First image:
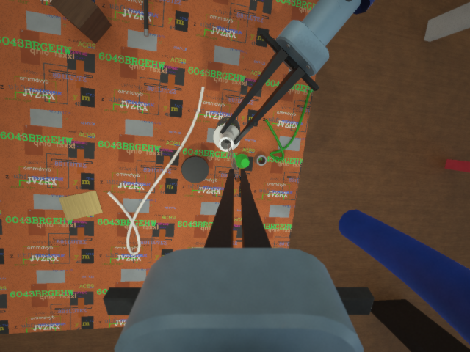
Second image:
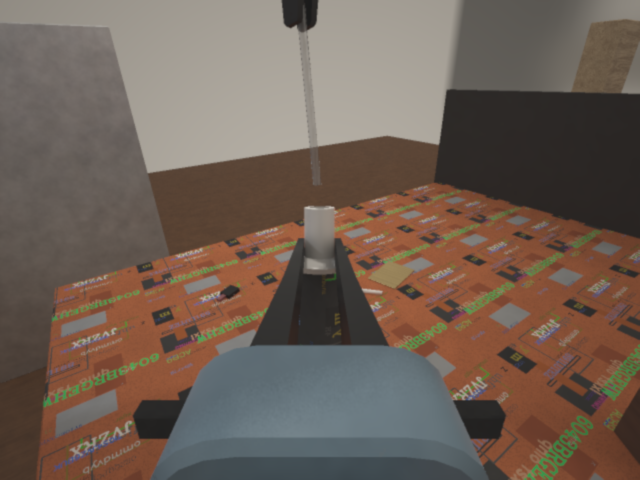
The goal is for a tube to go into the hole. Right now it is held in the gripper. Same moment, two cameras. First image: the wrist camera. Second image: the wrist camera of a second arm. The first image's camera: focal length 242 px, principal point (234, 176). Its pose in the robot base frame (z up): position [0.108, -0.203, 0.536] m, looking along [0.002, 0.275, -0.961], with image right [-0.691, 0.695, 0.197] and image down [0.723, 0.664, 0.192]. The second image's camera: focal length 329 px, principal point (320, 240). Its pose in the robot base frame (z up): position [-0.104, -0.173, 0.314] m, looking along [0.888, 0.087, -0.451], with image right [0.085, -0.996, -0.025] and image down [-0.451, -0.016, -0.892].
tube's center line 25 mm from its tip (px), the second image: (313, 142)
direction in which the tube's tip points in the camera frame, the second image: [0.09, 0.97, 0.24]
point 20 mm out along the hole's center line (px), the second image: (319, 174)
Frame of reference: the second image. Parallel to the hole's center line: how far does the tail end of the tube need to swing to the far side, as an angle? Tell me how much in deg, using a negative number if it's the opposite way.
3.2
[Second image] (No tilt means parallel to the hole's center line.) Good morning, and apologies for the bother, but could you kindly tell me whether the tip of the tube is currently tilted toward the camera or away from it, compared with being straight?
Away
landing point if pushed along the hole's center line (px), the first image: (229, 142)
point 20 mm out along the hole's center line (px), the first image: (225, 149)
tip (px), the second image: (317, 185)
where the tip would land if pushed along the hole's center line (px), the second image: (317, 208)
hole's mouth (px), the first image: (225, 144)
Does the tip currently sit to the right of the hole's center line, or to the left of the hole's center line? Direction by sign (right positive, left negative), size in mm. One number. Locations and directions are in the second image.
-1
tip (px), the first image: (228, 145)
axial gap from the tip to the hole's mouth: 14 mm
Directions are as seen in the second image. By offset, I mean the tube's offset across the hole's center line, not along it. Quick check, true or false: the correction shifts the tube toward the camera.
False
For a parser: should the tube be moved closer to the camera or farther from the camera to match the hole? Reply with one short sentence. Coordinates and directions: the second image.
It should be moved farther from the camera.
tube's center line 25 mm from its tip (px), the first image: (230, 152)
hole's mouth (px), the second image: (319, 207)
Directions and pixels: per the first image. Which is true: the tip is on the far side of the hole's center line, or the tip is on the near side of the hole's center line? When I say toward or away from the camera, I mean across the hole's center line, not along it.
near side
